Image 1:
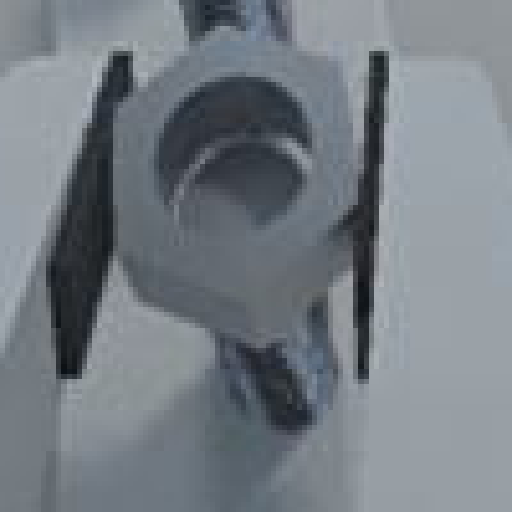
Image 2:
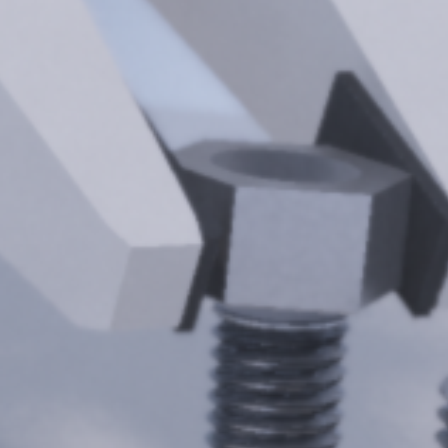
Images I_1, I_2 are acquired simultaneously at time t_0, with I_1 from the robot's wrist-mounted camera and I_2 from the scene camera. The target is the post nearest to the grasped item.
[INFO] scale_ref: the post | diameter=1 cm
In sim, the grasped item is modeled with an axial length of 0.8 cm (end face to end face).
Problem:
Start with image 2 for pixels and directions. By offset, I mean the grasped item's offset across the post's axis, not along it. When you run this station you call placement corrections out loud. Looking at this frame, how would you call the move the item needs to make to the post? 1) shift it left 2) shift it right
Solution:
2
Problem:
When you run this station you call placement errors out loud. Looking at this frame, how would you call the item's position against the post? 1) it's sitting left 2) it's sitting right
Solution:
1
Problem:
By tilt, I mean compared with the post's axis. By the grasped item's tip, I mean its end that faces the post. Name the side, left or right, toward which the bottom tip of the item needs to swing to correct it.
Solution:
right
